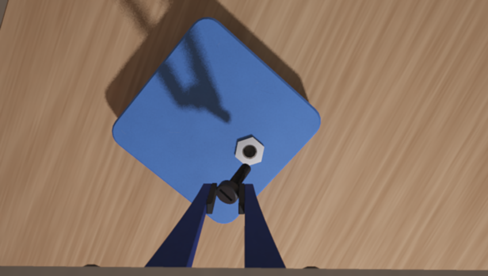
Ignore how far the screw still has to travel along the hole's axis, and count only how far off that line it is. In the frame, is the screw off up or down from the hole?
down
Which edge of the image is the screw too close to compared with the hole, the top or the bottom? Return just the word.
bottom
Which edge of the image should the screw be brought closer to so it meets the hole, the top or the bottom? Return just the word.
top
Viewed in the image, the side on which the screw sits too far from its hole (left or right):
Left
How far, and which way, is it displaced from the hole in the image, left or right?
1.8 mm left
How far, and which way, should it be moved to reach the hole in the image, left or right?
1.8 mm right
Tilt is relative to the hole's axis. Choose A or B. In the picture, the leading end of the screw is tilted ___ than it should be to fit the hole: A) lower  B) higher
B
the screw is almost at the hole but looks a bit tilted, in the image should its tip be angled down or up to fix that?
its tip should be angled down.
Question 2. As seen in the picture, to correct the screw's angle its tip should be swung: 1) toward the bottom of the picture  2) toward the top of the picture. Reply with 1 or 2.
1
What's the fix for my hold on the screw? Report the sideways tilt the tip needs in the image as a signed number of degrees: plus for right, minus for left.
-22°
